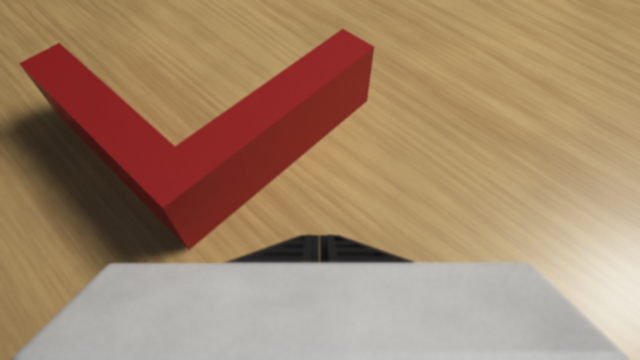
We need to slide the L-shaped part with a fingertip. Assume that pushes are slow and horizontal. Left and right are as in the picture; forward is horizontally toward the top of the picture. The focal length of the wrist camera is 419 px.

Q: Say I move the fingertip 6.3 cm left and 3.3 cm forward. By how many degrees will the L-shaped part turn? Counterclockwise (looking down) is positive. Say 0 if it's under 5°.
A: -23
